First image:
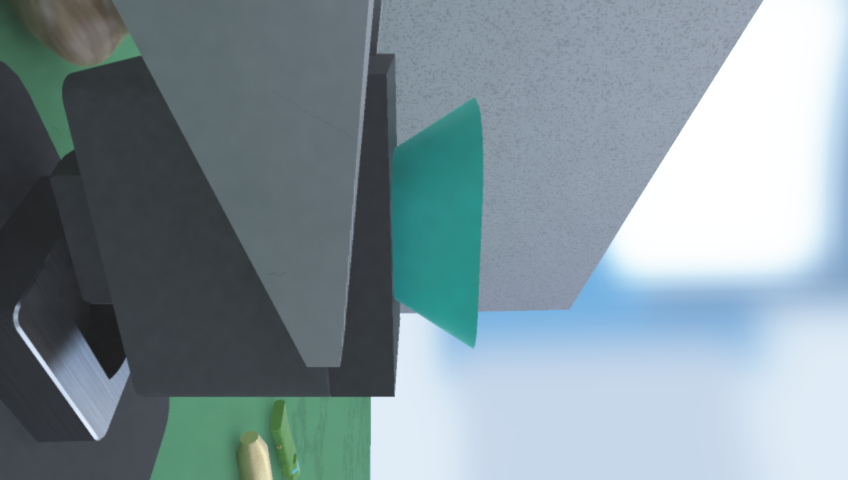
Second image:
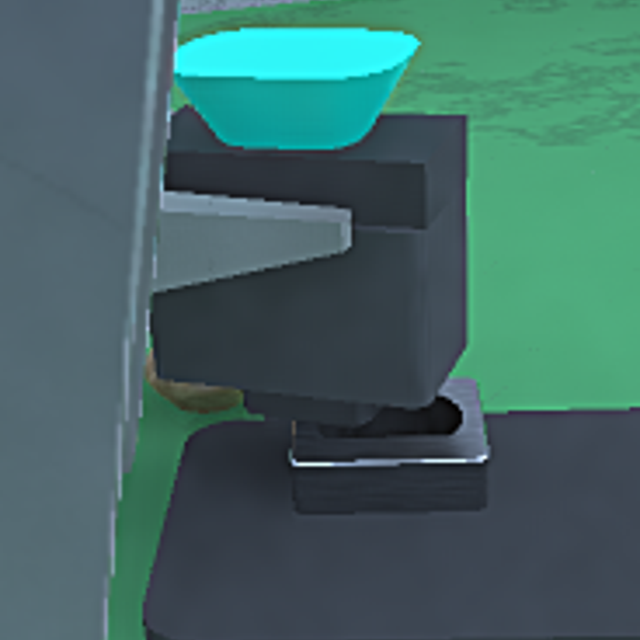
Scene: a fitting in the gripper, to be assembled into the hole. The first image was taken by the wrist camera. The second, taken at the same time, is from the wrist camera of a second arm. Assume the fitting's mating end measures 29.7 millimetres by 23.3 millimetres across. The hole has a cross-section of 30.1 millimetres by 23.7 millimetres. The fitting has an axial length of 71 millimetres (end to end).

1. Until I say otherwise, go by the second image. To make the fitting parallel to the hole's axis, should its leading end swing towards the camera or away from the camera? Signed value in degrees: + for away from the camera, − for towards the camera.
-2
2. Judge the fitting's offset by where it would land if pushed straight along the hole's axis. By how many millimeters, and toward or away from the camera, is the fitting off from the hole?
7.5 mm away from the camera.
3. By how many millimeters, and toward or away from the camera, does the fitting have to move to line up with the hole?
7.5 mm toward the camera.
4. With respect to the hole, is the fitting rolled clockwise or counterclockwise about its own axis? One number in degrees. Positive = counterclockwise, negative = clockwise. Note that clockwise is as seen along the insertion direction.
-18
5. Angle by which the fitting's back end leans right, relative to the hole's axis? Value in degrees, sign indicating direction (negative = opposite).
-1
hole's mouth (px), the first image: (103, 305)
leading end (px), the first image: (91, 224)
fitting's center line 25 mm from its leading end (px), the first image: (225, 224)
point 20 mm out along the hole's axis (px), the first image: (207, 303)
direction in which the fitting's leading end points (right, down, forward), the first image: [-1.00, 0.00, 0.00]
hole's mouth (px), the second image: (388, 418)
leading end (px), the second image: (315, 402)
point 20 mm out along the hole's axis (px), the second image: (386, 325)
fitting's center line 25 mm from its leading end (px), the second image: (307, 290)
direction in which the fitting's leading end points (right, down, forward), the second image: [0.08, 0.84, 0.53]
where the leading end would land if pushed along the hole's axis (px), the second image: (315, 405)
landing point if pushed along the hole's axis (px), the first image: (88, 224)
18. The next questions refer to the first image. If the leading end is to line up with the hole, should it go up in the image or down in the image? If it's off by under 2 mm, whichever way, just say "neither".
down
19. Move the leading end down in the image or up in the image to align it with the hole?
down
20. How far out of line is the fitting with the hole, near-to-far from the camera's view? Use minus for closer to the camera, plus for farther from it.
-5.3 mm
